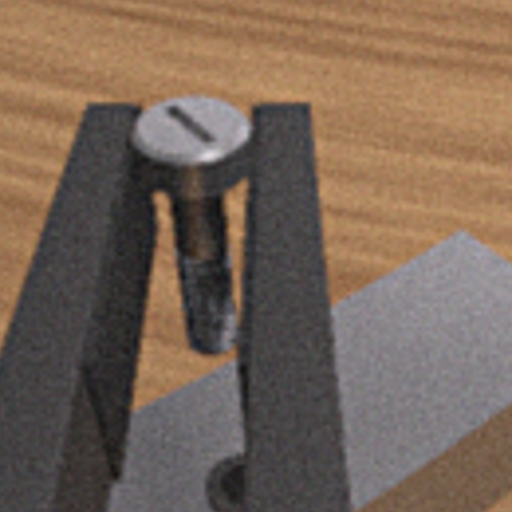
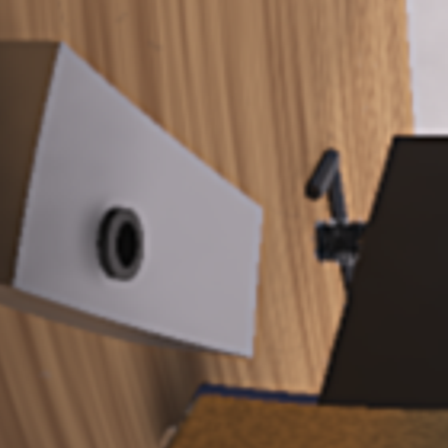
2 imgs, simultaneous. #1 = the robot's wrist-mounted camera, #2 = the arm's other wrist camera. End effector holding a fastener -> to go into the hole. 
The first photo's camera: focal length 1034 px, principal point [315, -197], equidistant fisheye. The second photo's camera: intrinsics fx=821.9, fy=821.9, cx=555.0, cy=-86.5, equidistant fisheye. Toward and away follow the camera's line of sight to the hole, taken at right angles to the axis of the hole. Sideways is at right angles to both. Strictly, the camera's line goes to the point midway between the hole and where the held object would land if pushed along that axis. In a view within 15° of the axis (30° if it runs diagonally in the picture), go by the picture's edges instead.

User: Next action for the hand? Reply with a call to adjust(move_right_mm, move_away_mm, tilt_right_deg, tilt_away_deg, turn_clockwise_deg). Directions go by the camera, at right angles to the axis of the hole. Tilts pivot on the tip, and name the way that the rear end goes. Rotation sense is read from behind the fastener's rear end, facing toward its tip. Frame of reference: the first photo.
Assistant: adjust(1.9, -1.4, 0, -3, 0)
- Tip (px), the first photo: [212, 339]
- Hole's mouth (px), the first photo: [246, 484]
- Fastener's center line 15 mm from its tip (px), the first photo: [201, 239]
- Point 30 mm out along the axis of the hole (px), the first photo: [229, 339]
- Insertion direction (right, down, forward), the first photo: [0.02, 0.94, 0.33]
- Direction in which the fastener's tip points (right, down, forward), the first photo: [0.02, 0.96, 0.27]
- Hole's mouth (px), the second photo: [127, 244]
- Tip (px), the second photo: [318, 241]
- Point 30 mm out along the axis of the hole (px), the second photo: [328, 259]
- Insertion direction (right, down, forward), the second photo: [-1.00, 0.04, -0.01]
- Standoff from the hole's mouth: 28.7 mm
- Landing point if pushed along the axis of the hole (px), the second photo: [125, 228]
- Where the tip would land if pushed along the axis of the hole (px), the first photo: [230, 477]
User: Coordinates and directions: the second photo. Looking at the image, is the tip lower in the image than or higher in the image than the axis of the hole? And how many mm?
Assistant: Higher, 2.3 mm
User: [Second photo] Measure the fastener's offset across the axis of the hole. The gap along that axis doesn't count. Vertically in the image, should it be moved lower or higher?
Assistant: Lower
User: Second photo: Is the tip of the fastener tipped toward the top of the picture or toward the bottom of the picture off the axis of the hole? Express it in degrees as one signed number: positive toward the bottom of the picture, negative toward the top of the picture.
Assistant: 2
